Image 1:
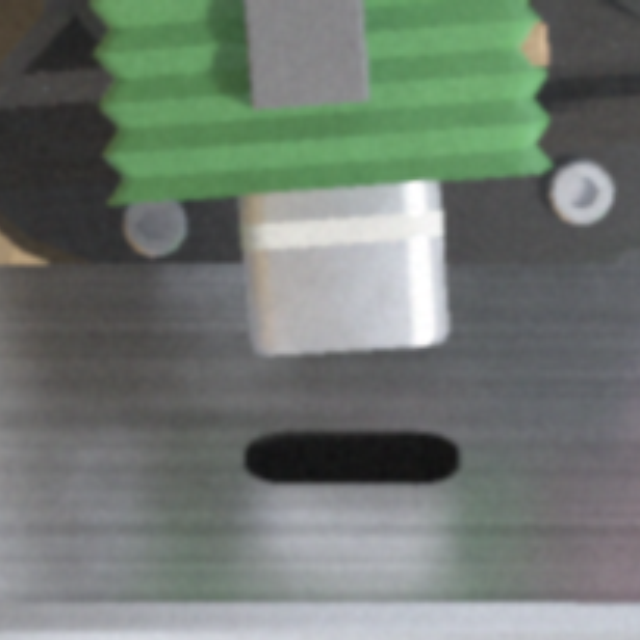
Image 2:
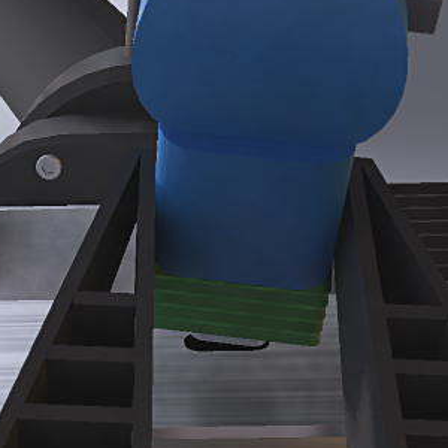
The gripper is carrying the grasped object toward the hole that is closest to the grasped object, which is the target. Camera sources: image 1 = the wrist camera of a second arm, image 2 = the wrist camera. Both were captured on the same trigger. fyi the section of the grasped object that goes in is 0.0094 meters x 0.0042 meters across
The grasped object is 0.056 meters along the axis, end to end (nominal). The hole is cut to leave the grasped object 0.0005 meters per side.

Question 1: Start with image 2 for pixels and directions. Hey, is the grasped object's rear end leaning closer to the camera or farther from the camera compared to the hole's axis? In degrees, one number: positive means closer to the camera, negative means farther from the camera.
23.6

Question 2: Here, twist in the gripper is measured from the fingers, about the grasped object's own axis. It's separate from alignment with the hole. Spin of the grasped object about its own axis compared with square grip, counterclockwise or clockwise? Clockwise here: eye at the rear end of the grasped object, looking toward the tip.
Clockwise

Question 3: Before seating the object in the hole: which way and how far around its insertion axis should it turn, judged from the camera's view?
counterclockwise 5.5°

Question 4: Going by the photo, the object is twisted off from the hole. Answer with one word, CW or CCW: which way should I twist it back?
CCW

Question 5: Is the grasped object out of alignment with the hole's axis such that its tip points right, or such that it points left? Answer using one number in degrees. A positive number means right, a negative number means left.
-5.2

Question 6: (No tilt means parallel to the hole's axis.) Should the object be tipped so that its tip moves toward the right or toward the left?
Its tip should move toward the right.

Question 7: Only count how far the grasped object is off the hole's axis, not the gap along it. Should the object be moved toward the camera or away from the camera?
away from the camera

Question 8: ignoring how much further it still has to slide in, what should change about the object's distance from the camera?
make it farther
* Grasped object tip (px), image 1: [350, 346]
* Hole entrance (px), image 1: [352, 457]
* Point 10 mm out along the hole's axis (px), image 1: [352, 265]
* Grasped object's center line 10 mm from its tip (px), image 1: [334, 131]
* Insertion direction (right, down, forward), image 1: [0.00, 0.77, 0.63]
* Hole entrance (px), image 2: [226, 341]
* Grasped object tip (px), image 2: [228, 330]
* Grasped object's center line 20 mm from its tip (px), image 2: [245, 210]
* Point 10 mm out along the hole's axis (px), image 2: [226, 265]
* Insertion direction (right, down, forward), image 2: [0.04, 0.91, 0.41]
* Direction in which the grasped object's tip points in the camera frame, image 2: [-0.03, 0.66, 0.75]
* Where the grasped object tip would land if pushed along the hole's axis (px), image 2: [228, 357]
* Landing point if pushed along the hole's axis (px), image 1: [350, 413]

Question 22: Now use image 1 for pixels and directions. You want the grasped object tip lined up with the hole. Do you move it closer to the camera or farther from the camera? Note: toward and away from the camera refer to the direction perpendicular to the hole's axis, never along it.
Closer

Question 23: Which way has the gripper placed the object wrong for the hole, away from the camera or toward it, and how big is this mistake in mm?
Away from the camera, 4.2 mm.

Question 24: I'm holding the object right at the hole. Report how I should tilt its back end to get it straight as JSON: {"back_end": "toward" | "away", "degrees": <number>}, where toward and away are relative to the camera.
{"back_end": "toward", "degrees": 23.8}

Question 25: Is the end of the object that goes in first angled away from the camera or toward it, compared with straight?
toward
